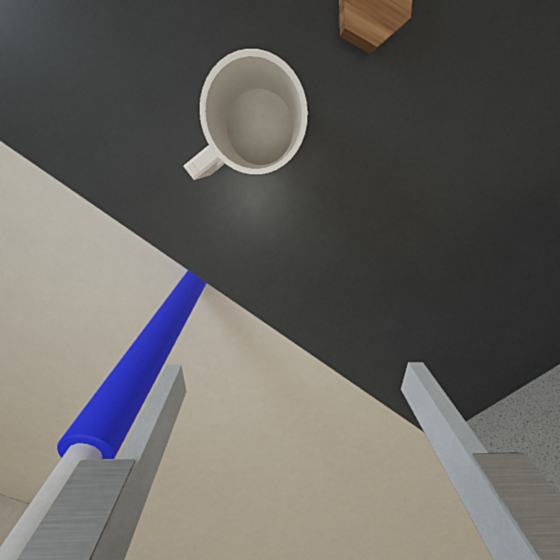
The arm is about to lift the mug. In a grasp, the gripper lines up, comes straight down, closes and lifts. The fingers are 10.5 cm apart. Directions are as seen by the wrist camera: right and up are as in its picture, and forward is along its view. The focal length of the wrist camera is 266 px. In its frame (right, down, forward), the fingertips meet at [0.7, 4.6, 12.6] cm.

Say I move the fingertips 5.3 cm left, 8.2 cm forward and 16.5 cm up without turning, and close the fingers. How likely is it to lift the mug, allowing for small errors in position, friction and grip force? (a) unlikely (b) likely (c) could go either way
a

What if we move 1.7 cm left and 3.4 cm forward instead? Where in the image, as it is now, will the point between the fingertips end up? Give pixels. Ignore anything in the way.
[264, 356]

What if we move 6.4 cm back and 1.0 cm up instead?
[311, 434]

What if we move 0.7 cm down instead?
[295, 392]

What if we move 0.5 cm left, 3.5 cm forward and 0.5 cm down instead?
[284, 364]
